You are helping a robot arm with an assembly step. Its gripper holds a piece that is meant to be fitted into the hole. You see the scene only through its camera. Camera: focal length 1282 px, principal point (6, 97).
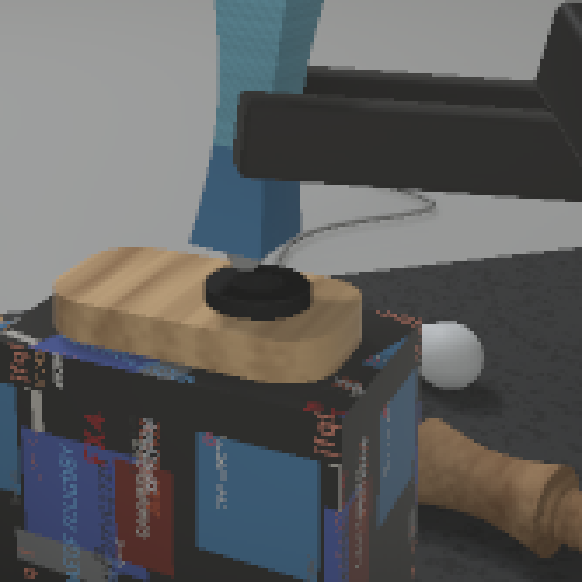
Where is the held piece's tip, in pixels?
(243, 266)

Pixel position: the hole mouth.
(257, 281)

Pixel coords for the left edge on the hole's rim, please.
(232, 281)

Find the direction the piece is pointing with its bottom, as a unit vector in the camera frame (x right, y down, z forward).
[-0.06, 0.98, 0.20]

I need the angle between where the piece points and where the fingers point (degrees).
90

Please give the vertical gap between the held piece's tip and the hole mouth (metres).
0.0025

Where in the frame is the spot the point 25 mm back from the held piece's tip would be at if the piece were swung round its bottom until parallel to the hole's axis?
(243, 150)

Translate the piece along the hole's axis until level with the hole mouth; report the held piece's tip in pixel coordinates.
(244, 277)

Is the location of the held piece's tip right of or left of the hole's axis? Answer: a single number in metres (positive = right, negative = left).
-0.0027

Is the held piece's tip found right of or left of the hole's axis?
Left

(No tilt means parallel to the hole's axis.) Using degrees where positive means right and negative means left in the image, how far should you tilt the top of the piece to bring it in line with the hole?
-6°

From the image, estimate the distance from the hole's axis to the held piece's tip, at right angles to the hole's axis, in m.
0.0035
